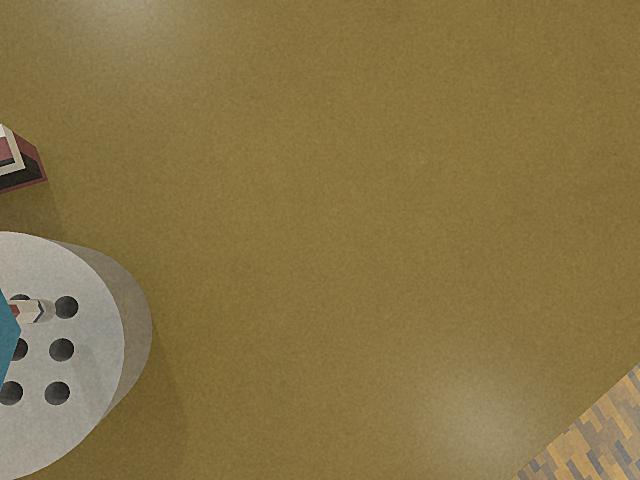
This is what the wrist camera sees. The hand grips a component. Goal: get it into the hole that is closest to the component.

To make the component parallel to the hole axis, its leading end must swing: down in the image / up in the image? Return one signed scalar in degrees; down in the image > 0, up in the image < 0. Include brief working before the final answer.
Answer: Leading end at (44, 310)
10 mm back along its center line: (29, 311)
If it were straight, that would be at (29, 313)
The difference has a component of 1.8 px up in the image
At about 3.47 px/mm, that's 1.8 / 3.47 = 0.5 mm
Its rear end leans asin(0.5 / 10) = 3° that way, so its leading end points down in the image
Answer: -3
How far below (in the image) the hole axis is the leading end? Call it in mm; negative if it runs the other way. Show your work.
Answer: Leading end at (44, 310), hole at (66, 307)
Gap along the axis ≈ 17.8 mm
Pushed straight in, it lands at (65, 307)
Its miss has a component of 0.1 px up in the image
Scale that way ≈ 2.86 px/mm
Offset = 0.1 / 2.86 = 0.0 mm
Answer: 0.0
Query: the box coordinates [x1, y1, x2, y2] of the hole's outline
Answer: [53, 295, 78, 318]
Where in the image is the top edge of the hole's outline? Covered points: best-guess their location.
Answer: (64, 296)
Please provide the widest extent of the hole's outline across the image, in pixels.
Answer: 25
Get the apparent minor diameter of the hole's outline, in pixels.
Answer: 23
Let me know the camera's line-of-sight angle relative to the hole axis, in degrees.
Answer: 19
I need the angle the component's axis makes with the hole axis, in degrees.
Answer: 3
